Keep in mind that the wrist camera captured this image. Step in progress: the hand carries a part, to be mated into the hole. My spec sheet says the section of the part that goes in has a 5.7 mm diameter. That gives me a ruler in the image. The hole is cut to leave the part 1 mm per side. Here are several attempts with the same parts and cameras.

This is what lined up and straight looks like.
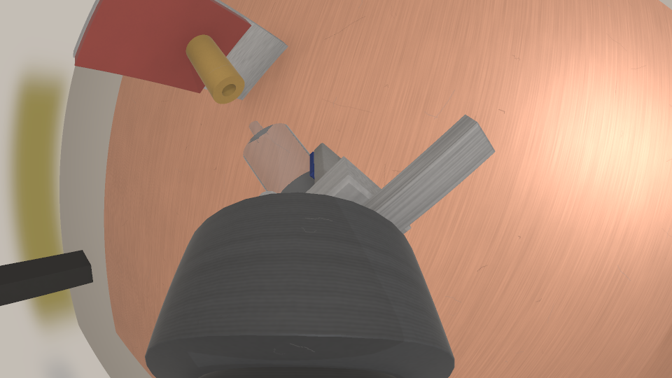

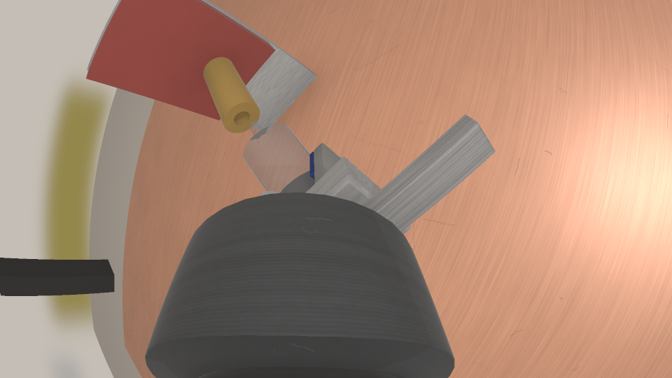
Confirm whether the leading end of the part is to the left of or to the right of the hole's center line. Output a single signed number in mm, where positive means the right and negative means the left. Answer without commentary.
3.2
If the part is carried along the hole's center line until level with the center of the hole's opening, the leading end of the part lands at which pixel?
[250, 119]
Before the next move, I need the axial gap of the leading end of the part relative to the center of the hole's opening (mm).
4.1 mm

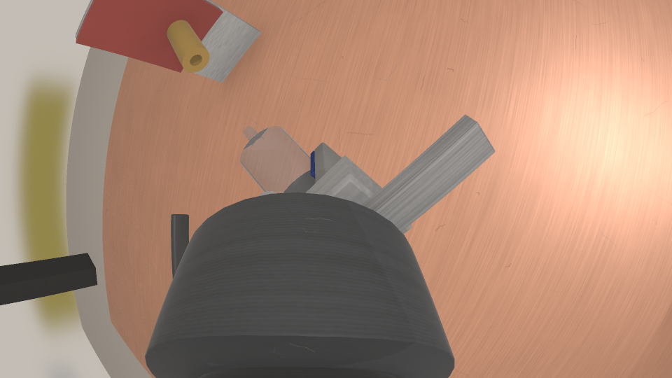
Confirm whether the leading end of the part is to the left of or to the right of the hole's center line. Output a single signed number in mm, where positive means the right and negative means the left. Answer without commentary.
2.7
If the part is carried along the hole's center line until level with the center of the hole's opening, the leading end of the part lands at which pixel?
[198, 55]
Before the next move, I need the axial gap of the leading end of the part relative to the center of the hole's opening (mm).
66.9 mm

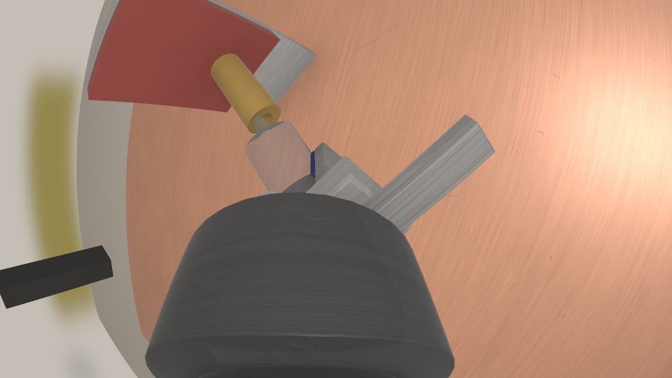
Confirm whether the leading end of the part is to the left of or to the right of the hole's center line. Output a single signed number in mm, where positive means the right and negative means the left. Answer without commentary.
-2.6
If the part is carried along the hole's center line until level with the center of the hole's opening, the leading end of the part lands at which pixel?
[256, 118]
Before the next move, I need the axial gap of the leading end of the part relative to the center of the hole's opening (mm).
0.4 mm

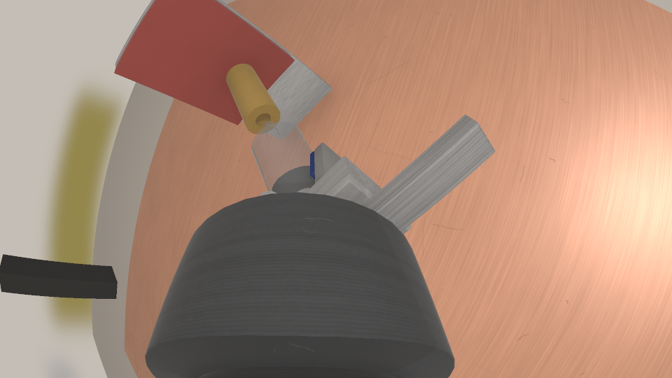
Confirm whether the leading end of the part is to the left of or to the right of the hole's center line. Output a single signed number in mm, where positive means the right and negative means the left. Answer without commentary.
1.0
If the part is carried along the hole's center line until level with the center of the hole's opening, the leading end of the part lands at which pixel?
[266, 121]
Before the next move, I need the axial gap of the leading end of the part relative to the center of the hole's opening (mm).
2.6 mm

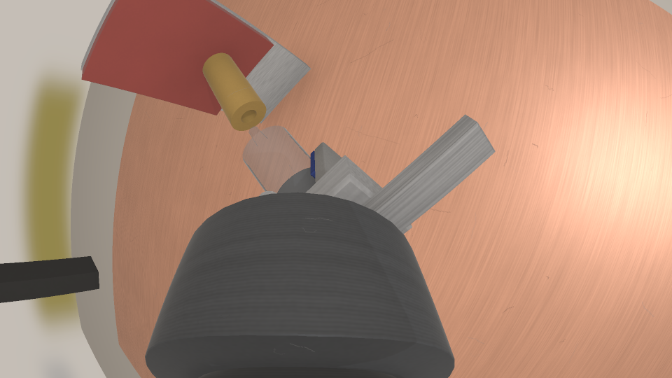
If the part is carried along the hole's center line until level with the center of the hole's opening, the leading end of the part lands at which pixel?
[249, 125]
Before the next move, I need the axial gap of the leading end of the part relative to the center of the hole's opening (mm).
3.5 mm

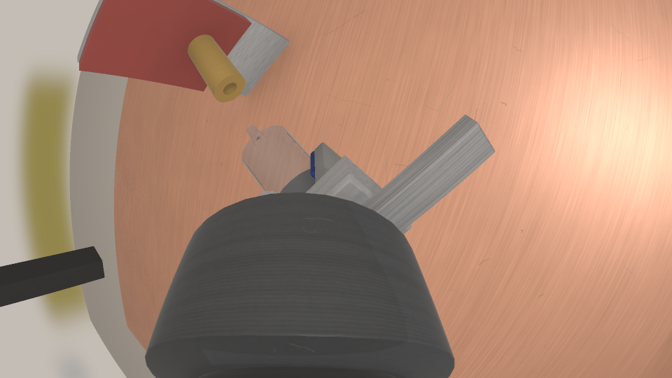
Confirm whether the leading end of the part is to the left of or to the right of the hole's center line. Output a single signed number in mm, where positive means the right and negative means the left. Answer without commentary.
-2.9
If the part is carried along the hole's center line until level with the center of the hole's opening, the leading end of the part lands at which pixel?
[225, 91]
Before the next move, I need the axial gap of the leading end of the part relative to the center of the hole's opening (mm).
27.8 mm

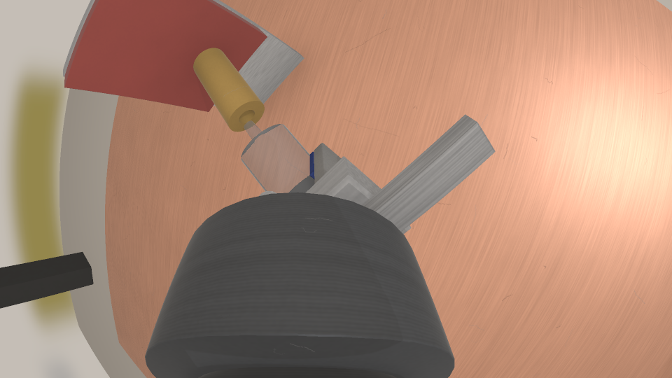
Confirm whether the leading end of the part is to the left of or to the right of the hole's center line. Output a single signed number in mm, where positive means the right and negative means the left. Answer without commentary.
-1.4
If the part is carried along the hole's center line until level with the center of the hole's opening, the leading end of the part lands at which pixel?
[246, 121]
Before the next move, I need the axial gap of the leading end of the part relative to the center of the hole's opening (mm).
1.7 mm
